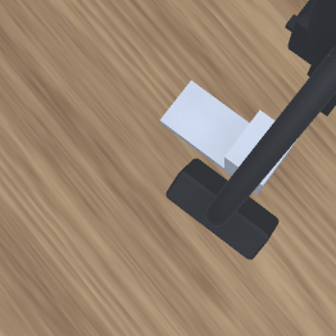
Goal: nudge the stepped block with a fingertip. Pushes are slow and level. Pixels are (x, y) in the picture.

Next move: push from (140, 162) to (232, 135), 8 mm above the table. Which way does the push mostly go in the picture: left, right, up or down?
right

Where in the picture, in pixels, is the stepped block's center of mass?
(242, 146)

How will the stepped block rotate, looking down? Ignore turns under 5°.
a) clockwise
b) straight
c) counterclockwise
a
